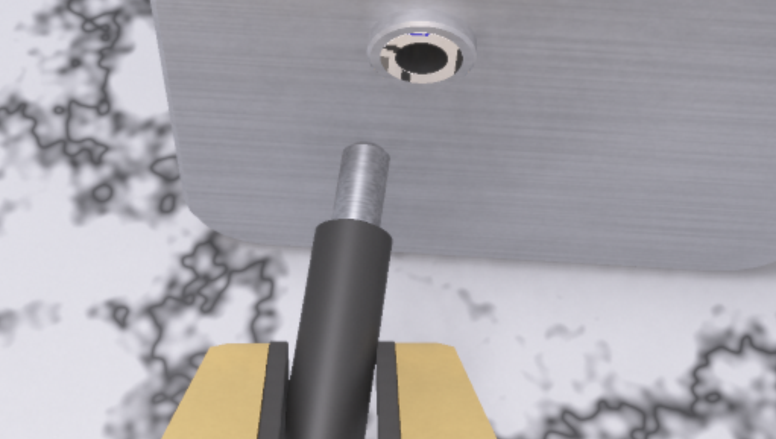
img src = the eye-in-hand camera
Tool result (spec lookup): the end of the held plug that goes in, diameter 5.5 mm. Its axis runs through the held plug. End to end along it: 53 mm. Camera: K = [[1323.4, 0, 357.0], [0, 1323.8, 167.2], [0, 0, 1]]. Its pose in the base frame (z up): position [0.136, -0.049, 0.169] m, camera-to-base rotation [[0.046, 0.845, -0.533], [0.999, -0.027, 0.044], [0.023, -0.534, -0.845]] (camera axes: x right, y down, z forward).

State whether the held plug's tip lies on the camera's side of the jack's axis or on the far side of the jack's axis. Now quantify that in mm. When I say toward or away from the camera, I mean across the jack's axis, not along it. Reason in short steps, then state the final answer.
Tip at (367,149), jack at (421,58)
Gap along the axis ≈ 7.2 mm
Pushed straight in, it lands at (370,98)
Its miss has a component of 42.4 px away from the camera
Scale that way ≈ 5.18 px/mm
Offset = 42.4 / 5.18 = 8.2 mm
=> 8.2 mm to the far side

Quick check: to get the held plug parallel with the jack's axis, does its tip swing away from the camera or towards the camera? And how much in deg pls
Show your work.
If it were straight, the held plug would be seen about 57° from end-on
It's seen about 62° from end-on
Its tail end leans 62 - 57 = 5° away from the camera, so its tip points towards the camera
=> 5° away

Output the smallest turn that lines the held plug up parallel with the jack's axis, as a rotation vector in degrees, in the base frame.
[0, -5, 5]

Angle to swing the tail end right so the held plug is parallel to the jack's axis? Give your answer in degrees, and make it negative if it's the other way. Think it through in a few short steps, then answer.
Tip at (367,149)
30 mm back along its center line: (328,401)
If it were straight, that would be at (352,395)
The difference has a component of 24.5 px left
At about 9.72 px/mm, that's 24.5 / 9.72 = 2.5 mm
Its tail end leans asin(2.5 / 30) = 5° that way, so its tip points right
=> 5

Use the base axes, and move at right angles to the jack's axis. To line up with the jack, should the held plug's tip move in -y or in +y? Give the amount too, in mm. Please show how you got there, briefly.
Move right ≈ 5.6 mm, along [0.10, 0.99, 0.02]
Move away from the camera ≈ -8.2 mm, along [0.00, 0.02, -1.00]
y: 5.6 × 0.99 + -8.2 × 0.02 = 5.4 mm
=> 5.4 mm +y

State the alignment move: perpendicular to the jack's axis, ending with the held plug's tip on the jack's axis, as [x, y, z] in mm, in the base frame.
[0.5, 5.4, 8.3]
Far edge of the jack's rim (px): (420,74)
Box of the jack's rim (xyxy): [394, 41, 448, 74]
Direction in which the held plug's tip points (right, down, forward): [0.14, -0.88, 0.46]
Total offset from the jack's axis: 9.9 mm
